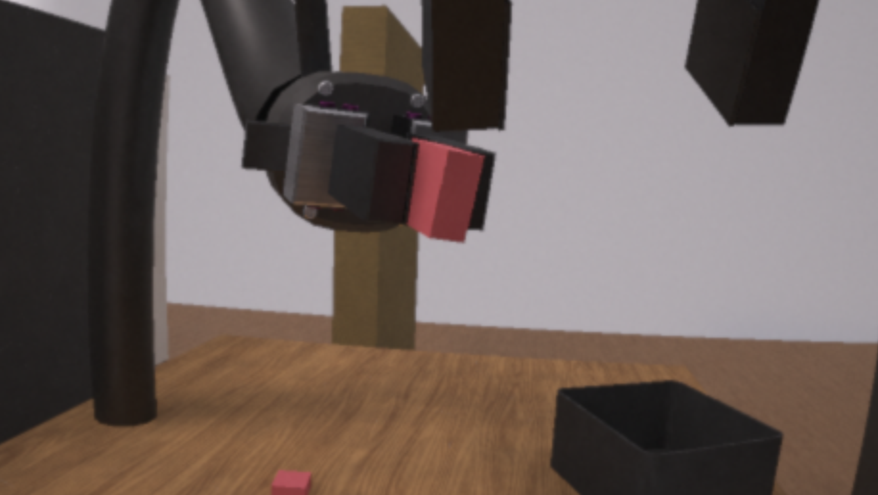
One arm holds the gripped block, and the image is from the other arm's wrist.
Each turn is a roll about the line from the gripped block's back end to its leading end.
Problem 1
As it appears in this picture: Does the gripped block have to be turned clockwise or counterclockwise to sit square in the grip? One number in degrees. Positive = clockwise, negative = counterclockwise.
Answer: -4
